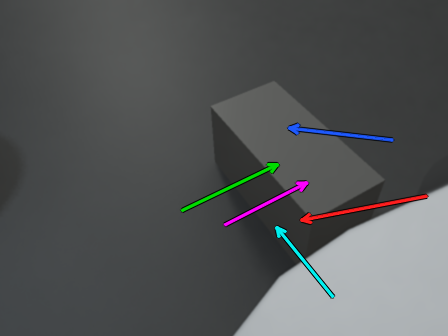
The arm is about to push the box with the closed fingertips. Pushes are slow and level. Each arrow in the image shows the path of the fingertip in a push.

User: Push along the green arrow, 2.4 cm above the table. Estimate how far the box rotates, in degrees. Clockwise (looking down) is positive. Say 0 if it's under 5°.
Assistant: 0
